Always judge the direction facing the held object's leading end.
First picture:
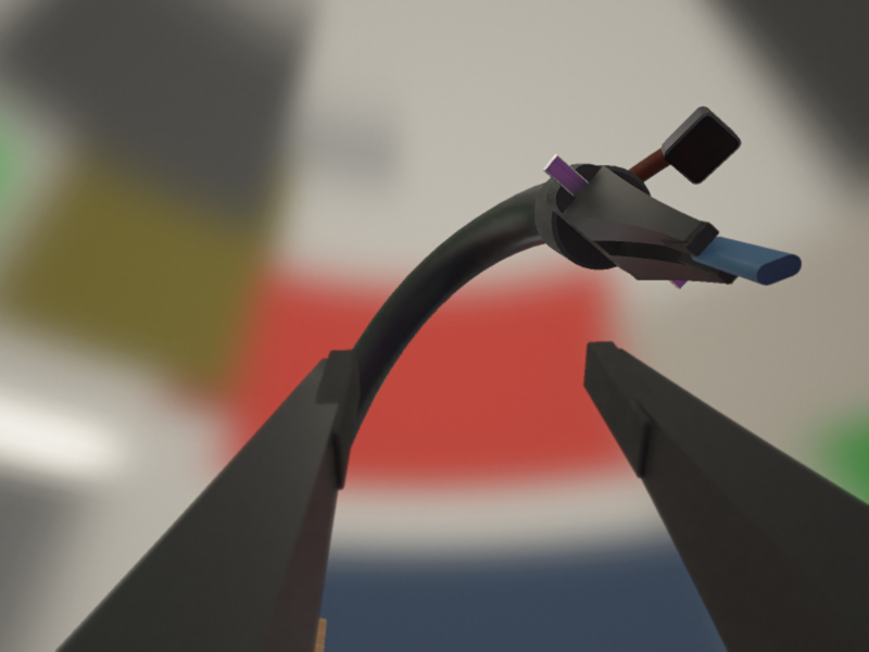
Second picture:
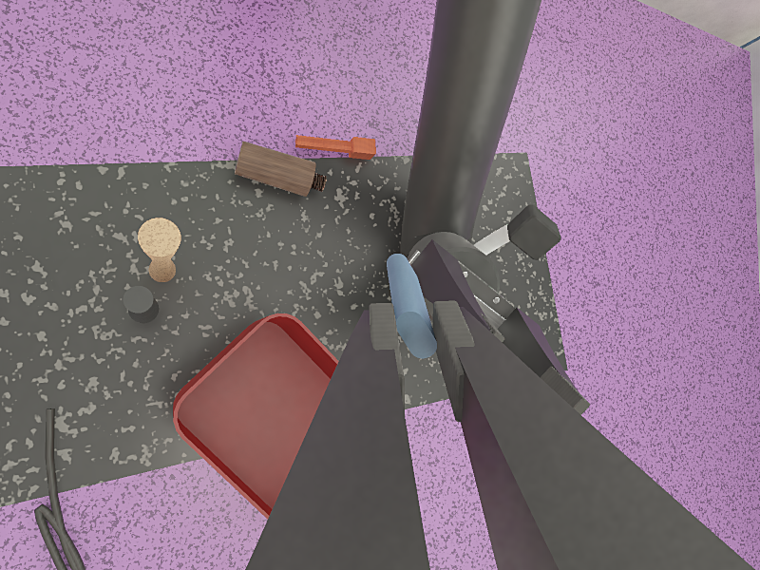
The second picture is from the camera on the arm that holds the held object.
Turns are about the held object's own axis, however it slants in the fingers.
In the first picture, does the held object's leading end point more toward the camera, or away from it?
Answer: toward

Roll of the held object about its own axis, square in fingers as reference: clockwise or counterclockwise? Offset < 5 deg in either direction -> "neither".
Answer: clockwise
